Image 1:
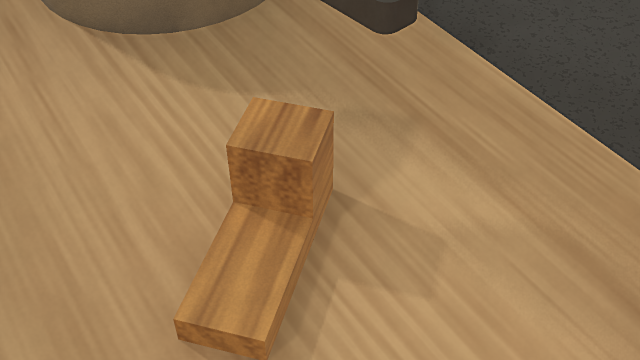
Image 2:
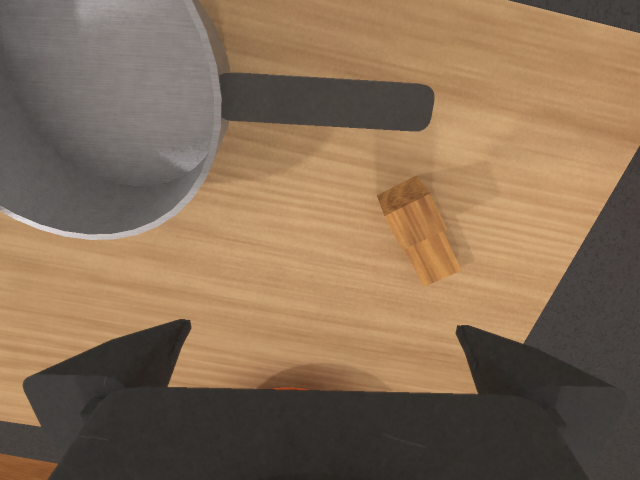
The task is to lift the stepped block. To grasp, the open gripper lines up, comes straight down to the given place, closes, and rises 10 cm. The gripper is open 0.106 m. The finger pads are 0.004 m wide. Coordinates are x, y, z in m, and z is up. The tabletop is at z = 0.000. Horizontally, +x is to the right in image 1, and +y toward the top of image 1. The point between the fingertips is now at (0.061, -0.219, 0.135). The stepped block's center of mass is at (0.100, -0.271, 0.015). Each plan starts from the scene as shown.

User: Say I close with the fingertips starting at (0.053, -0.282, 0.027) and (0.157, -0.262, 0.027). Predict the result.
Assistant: It slips out as the fingers close.

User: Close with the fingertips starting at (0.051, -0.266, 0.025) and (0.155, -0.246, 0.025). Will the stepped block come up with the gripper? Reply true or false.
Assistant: true

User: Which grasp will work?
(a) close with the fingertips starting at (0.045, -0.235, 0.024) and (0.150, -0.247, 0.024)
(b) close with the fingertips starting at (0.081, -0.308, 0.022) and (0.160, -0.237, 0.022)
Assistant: (a)

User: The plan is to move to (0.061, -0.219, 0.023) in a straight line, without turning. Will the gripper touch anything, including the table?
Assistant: Yes.
